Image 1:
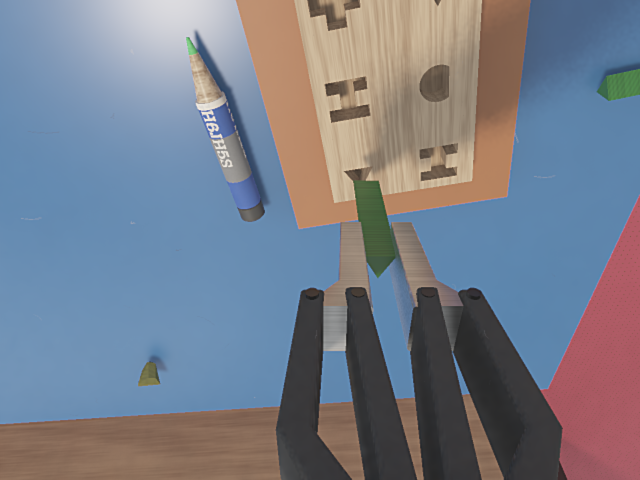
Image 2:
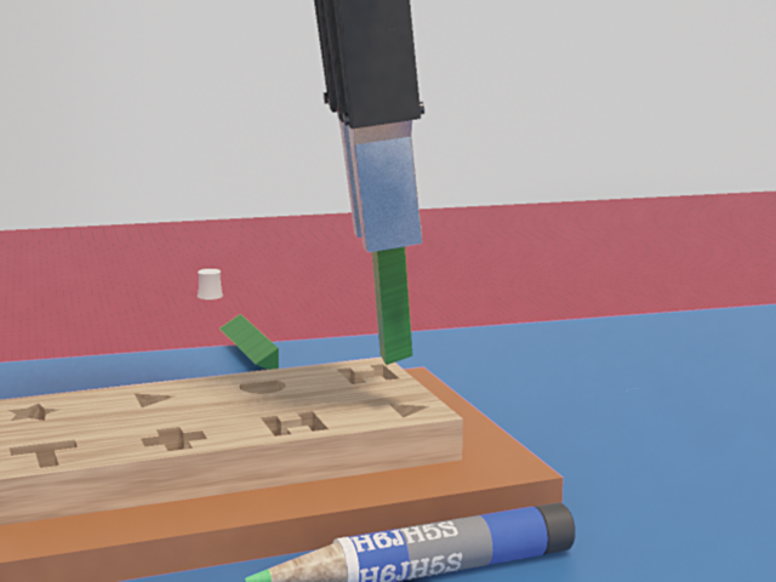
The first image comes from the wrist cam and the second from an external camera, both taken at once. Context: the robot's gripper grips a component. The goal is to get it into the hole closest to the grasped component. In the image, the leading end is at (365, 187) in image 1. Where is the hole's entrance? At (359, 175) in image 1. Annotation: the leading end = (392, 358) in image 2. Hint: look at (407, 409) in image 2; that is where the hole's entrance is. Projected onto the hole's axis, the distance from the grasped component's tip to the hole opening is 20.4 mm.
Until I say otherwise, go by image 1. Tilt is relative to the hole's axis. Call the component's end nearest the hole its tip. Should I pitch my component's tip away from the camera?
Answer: No.
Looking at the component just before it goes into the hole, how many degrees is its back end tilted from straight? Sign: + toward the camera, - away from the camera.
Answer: +5°
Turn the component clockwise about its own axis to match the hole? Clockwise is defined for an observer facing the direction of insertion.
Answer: no
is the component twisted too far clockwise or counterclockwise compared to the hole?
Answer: clockwise
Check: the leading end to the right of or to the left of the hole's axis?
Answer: right
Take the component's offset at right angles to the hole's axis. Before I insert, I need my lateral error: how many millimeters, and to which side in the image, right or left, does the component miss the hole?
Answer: 2 mm, right
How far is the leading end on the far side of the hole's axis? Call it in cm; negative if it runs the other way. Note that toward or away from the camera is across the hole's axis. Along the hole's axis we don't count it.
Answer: -0.5
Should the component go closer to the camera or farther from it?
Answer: Farther
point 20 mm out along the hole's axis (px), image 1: (362, 195)
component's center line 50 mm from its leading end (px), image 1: (375, 242)
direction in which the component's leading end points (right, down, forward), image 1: [-0.01, -0.58, 0.82]
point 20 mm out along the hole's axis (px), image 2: (407, 360)
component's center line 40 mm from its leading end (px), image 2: (385, 258)
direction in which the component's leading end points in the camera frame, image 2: [0.07, 0.96, 0.29]
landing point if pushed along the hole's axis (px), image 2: (392, 408)
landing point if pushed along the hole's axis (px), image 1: (361, 167)
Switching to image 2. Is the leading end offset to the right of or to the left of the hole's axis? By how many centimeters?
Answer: left, 0.6 cm
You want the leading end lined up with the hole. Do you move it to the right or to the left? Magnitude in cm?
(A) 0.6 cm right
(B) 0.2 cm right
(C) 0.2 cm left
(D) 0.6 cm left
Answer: A
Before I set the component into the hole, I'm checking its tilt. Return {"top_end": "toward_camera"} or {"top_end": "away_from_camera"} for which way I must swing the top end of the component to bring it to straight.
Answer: {"top_end": "away_from_camera"}
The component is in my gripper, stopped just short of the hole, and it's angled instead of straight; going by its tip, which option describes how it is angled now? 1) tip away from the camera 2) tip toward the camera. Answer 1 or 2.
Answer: 1
